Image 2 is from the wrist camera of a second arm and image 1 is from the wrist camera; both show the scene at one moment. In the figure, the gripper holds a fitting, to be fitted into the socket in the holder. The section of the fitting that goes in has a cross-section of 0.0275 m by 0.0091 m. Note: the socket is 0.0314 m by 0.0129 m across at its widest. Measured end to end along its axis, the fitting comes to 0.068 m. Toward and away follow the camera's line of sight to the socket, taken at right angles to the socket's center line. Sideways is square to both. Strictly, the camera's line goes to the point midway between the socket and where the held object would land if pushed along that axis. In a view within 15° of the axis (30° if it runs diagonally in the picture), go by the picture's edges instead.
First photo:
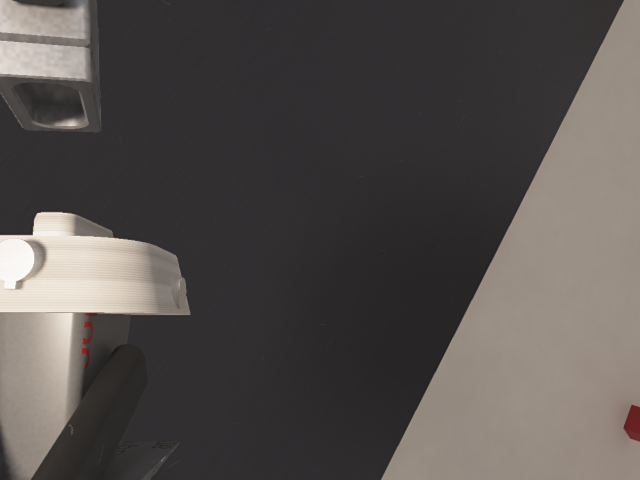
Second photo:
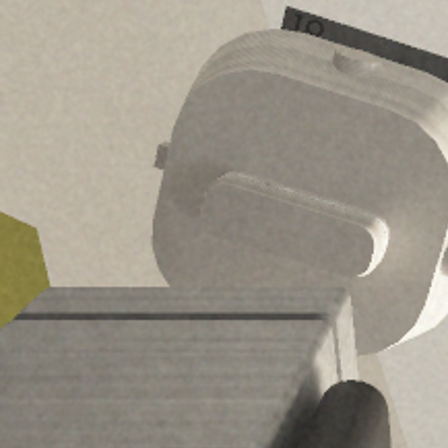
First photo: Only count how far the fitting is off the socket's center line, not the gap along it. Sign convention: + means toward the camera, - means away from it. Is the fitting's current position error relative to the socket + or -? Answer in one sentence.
The error is +.

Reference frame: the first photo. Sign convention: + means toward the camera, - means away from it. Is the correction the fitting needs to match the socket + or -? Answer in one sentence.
The correction is -.

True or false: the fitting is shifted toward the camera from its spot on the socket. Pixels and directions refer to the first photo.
True

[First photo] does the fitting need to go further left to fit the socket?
yes

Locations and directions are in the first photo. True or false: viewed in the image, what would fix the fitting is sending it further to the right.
False

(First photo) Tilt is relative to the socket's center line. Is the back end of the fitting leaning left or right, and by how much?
Left, 5°
